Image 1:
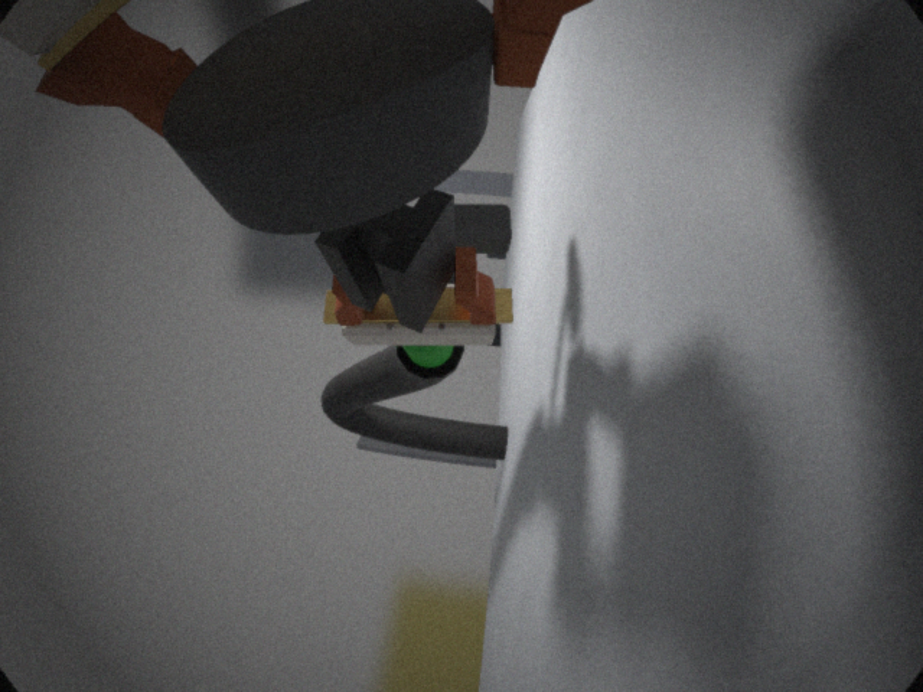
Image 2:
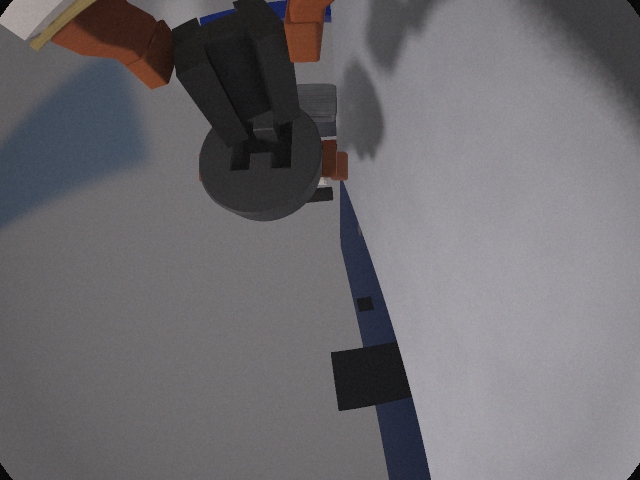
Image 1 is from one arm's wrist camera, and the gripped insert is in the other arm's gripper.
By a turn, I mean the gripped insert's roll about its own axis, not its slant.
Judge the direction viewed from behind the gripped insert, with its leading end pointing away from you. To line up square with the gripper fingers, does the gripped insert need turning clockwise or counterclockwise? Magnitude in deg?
24 deg clockwise

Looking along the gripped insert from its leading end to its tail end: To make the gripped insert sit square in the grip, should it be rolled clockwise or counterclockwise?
counterclockwise

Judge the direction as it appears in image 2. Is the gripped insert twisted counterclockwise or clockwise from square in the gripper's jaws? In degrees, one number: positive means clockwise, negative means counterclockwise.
-24
